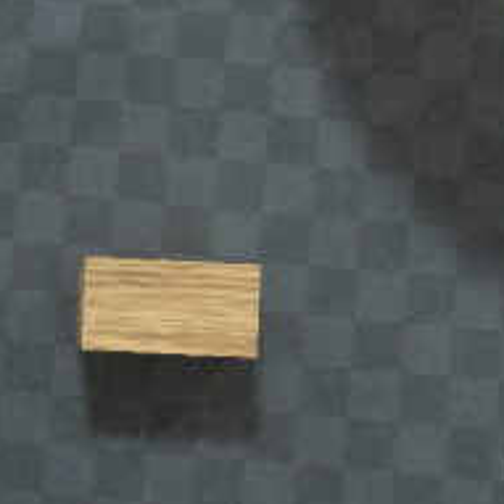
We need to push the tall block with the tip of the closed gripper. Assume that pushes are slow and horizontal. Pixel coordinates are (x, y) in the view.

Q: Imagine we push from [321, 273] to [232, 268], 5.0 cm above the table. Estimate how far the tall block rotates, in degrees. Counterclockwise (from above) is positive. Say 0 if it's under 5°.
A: 16

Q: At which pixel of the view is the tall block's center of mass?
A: [164, 305]

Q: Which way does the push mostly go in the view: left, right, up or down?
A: left
